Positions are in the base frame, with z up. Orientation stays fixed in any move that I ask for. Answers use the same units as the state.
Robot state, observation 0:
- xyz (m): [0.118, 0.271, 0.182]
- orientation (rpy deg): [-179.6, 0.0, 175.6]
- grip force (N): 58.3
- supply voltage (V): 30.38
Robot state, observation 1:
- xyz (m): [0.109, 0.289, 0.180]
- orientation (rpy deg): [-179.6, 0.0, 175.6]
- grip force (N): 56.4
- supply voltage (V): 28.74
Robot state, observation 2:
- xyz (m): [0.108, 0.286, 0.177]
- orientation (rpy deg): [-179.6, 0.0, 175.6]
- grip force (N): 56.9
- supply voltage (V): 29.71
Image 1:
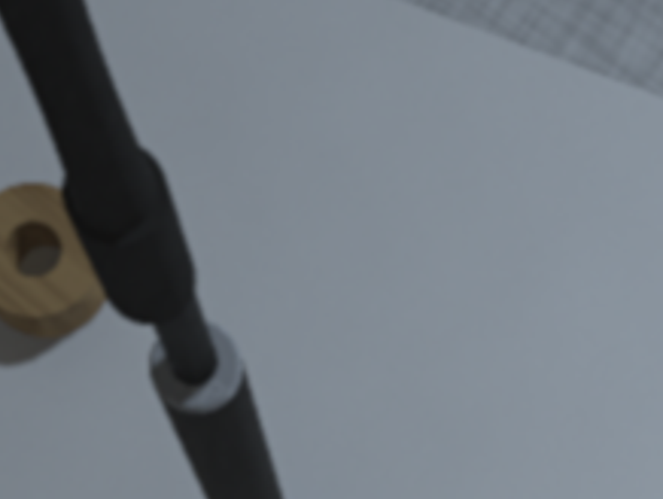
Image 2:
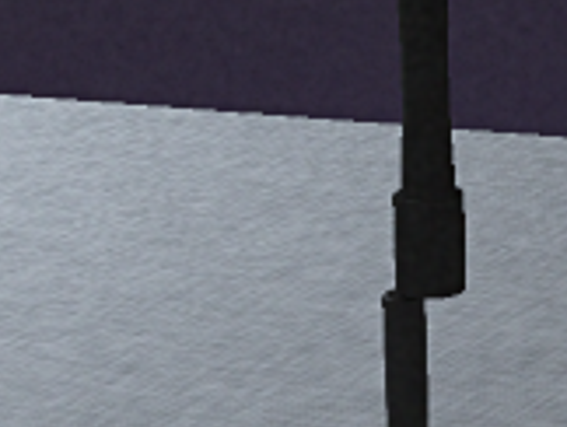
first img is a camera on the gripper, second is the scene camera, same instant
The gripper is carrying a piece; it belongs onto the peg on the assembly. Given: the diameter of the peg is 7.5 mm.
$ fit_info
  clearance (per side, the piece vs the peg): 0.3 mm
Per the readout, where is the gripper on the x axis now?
0.108 m
